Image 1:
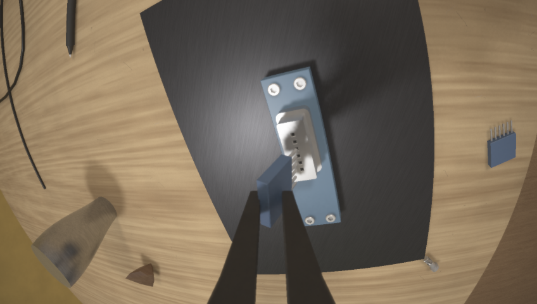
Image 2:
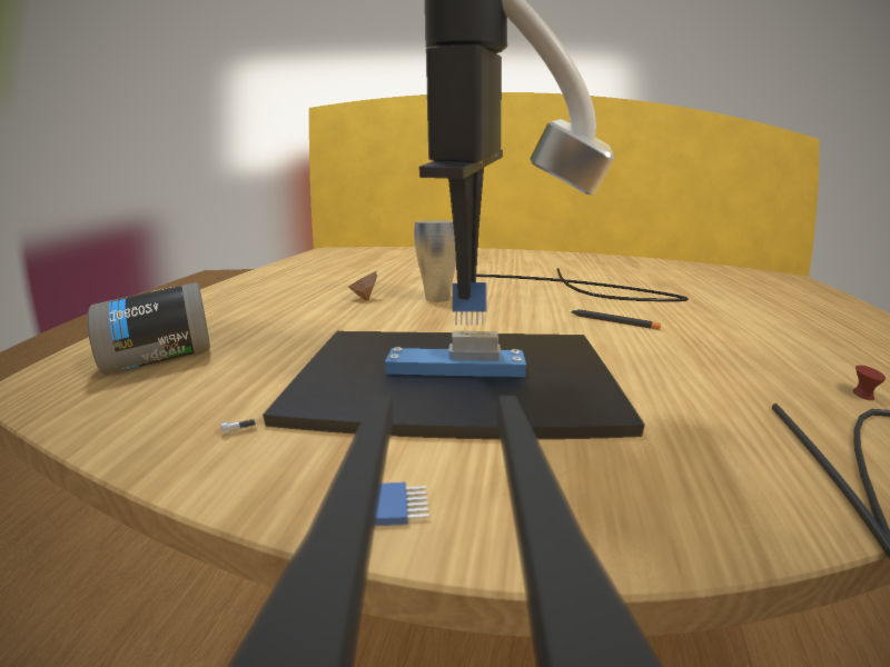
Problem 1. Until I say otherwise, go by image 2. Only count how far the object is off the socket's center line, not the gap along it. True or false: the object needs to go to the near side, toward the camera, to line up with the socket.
True
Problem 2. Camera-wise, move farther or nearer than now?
Nearer
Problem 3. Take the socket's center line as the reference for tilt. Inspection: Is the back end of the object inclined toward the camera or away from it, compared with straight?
The back end is inclined 19° away from the camera.
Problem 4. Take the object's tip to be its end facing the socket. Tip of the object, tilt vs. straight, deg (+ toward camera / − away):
19°
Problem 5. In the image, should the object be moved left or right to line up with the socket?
Right
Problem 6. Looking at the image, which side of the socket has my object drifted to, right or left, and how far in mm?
Left, 3.8 mm
